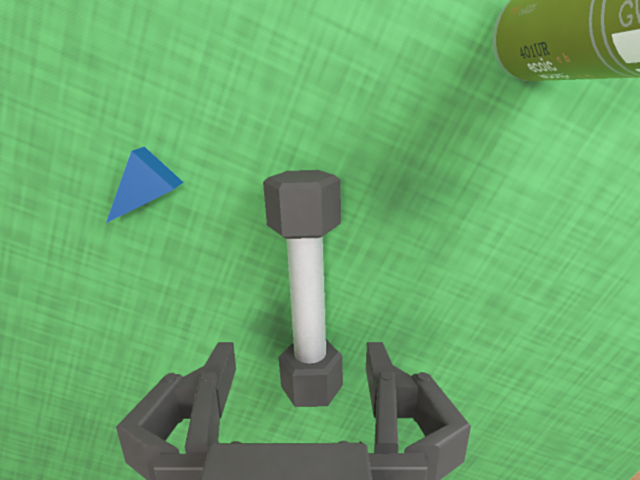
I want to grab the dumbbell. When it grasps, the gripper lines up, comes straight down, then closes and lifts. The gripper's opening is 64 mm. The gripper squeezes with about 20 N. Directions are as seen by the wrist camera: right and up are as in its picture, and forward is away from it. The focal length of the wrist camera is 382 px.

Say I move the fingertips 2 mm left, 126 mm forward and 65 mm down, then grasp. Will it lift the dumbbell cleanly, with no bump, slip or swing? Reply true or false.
false

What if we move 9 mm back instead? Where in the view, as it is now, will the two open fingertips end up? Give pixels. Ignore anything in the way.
(231, 361) and (368, 361)

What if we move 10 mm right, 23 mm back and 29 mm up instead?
(247, 305) and (396, 305)

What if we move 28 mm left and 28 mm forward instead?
(196, 341) and (310, 340)

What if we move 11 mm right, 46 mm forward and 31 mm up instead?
(269, 281) and (374, 281)

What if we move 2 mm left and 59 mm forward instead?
(252, 328) and (351, 328)

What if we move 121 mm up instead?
(234, 107) and (366, 107)

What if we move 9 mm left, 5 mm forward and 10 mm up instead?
(219, 333) and (346, 333)

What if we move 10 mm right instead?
(256, 356) and (387, 355)
